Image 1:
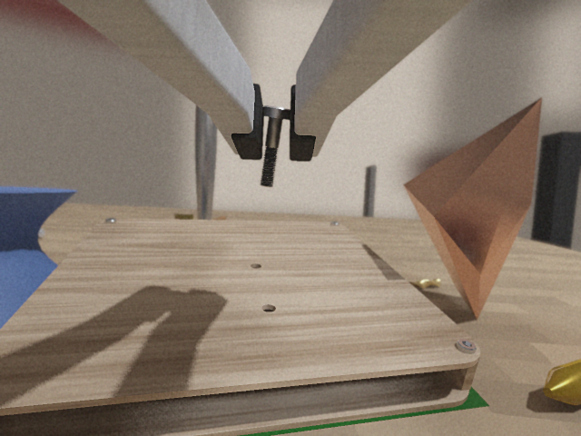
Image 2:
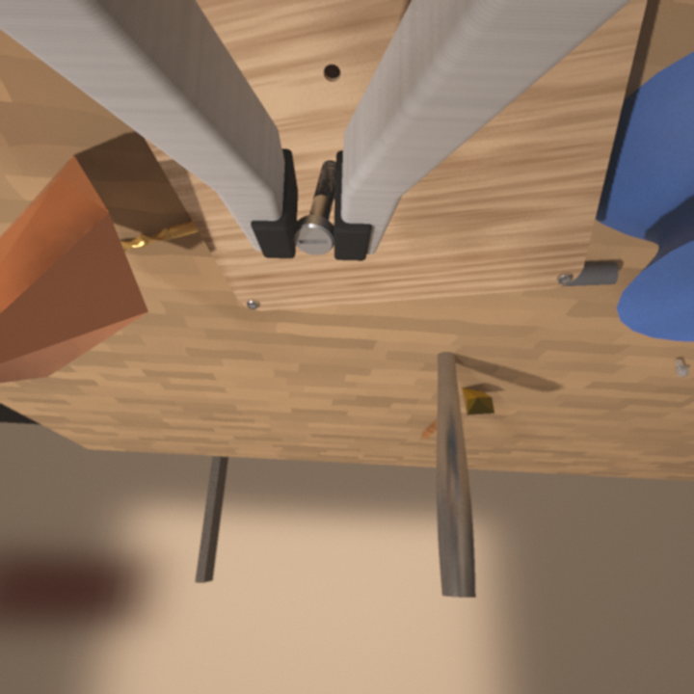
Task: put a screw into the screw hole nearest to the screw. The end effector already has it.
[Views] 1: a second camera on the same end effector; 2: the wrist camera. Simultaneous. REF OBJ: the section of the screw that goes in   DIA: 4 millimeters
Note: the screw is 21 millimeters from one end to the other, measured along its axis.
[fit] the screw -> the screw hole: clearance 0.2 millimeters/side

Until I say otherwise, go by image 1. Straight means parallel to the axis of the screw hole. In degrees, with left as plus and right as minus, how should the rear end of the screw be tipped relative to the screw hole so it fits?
+4°
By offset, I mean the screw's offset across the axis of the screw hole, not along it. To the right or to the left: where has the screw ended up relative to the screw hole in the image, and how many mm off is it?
To the left, 3 mm
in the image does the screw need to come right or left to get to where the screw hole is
right
